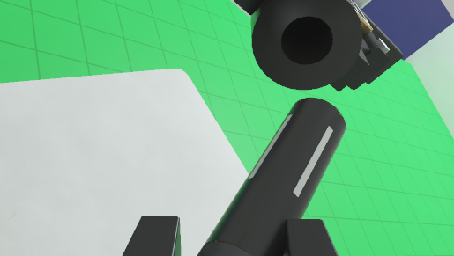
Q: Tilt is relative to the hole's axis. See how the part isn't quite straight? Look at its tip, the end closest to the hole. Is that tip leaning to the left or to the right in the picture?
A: Right

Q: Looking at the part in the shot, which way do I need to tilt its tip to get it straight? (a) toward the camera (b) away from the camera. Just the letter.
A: b

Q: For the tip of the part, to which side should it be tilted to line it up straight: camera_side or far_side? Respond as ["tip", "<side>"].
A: ["tip", "far_side"]

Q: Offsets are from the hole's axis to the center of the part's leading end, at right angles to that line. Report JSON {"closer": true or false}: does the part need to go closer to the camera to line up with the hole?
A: {"closer": true}

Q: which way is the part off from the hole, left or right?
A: left

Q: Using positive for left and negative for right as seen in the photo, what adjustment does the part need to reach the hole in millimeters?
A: -2 mm

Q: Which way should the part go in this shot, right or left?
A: It should go right.
